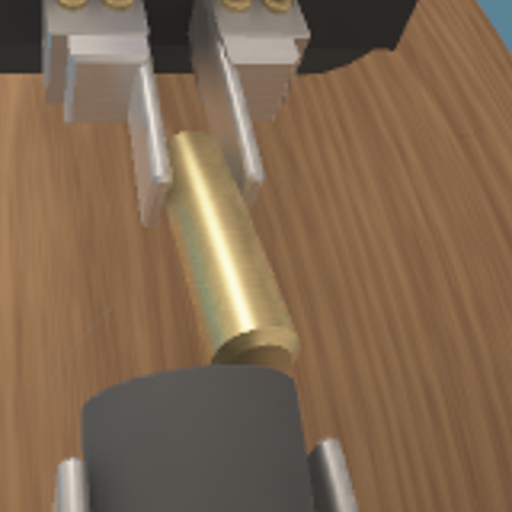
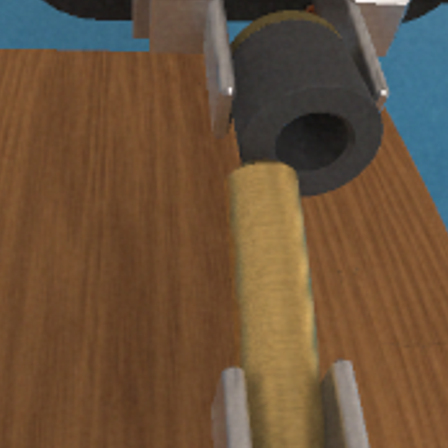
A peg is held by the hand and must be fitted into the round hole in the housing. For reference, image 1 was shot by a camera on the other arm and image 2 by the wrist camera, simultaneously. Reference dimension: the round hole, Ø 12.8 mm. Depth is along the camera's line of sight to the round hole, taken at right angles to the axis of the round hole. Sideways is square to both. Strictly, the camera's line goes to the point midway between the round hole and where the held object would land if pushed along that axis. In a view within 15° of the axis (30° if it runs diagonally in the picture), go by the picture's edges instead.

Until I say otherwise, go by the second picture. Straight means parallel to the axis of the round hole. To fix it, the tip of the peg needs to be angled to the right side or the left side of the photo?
It needs to be angled to the left side.
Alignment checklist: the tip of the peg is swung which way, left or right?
right
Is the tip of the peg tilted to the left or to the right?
The tip is tilted to the right.
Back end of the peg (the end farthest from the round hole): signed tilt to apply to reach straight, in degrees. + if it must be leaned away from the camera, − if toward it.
-18°
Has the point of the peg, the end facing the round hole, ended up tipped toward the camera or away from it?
Toward the camera
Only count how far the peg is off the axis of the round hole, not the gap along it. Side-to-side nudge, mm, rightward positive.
9 mm
